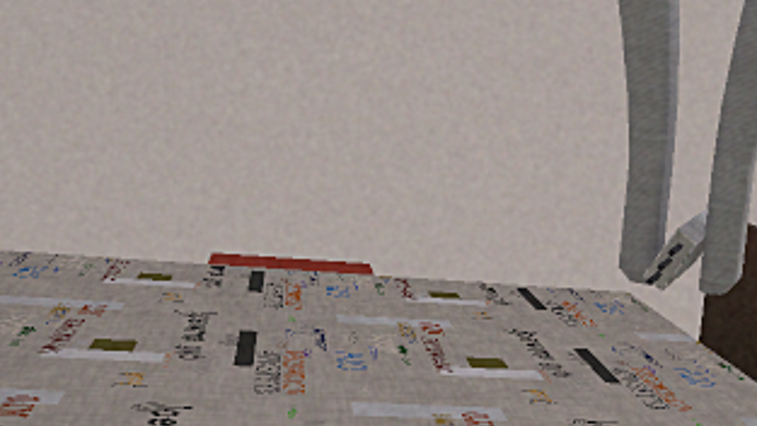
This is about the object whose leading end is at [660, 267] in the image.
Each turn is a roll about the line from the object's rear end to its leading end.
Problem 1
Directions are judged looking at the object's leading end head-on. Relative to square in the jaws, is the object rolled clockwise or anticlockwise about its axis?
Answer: Clockwise
